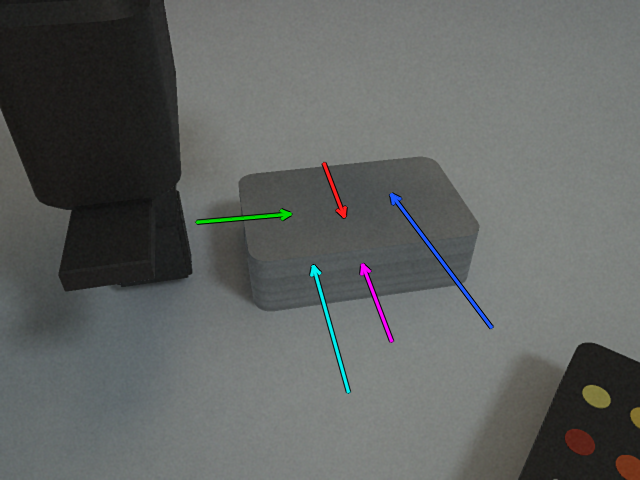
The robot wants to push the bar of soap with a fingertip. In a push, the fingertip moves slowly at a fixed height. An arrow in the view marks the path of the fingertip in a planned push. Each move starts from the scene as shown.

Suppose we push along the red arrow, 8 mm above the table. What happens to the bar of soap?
It slides along with almost no turn.

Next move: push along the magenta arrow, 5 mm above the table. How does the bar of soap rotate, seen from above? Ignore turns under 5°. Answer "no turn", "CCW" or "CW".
no turn

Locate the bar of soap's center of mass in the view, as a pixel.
(351, 227)
